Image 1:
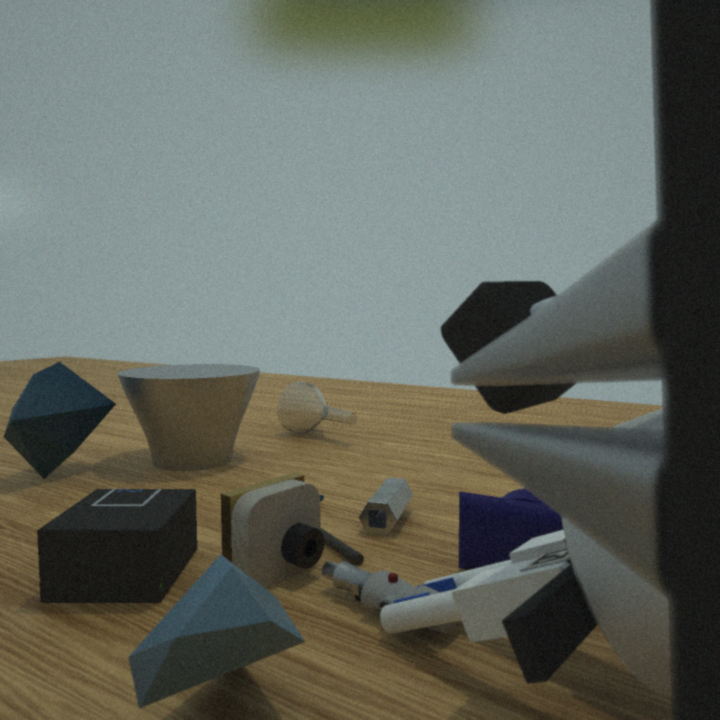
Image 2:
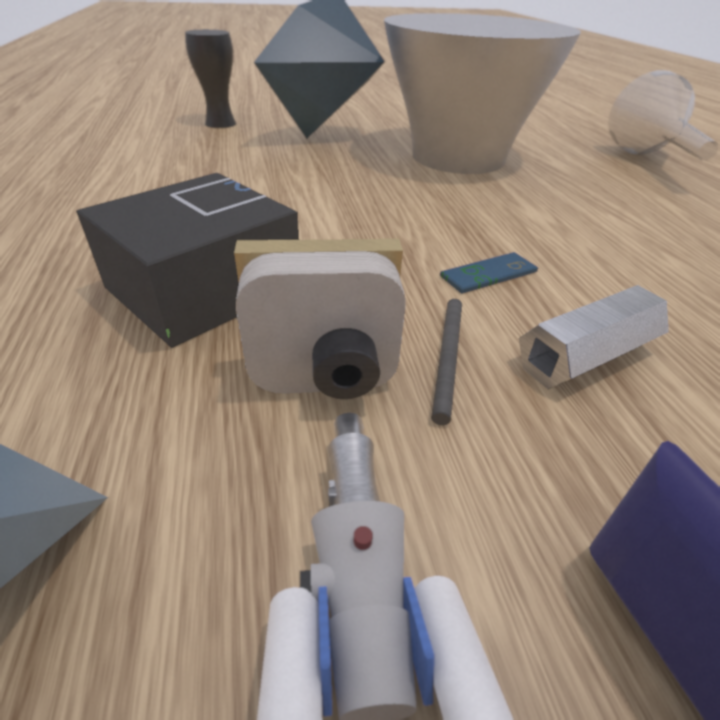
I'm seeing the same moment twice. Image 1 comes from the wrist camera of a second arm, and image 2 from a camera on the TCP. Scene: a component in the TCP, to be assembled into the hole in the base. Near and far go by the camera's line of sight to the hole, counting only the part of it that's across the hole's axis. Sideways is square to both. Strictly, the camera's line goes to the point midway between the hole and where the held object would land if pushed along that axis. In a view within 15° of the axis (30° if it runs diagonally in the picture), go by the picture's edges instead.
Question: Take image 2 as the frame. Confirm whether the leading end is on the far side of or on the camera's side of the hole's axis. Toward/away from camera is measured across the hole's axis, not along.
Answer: far side

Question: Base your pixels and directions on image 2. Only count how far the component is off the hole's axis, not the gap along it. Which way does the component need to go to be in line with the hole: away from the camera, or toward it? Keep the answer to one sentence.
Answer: It needs to go toward the camera.

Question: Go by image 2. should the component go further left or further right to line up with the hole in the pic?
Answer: further right

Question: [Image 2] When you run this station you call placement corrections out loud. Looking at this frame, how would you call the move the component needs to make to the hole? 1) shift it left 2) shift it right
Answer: 2

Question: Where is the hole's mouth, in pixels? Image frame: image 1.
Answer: (310, 548)

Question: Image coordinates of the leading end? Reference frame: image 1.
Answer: (327, 569)

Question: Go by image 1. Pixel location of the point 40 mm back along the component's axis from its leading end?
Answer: (398, 596)

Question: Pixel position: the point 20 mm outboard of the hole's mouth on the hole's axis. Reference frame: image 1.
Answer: (343, 560)

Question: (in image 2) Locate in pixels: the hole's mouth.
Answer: (346, 376)

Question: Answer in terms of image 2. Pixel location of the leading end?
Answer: (348, 421)

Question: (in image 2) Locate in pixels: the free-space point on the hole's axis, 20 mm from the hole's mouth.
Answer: (353, 432)

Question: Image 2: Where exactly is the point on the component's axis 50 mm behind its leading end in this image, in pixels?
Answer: (368, 621)

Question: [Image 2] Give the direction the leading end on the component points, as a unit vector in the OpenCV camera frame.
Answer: [-0.09, -0.65, 0.75]

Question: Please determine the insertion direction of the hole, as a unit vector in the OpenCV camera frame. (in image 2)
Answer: [-0.09, -0.65, 0.75]

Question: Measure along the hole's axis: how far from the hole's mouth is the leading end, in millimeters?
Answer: 10 mm

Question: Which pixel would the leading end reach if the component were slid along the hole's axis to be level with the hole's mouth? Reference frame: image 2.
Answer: (345, 394)

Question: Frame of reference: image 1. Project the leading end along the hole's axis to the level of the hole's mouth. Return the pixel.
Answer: (310, 563)

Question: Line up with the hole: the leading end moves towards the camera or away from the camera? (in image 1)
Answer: towards

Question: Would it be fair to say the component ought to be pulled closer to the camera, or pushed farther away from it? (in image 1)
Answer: pulled
